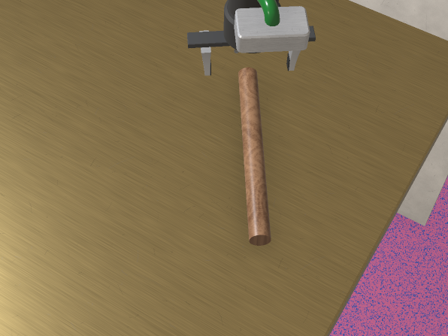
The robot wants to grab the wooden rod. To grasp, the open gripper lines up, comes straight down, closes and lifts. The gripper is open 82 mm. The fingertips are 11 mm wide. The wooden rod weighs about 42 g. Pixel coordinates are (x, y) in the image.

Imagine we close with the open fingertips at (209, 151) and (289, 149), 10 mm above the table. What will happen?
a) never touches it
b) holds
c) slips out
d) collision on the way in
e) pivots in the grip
b
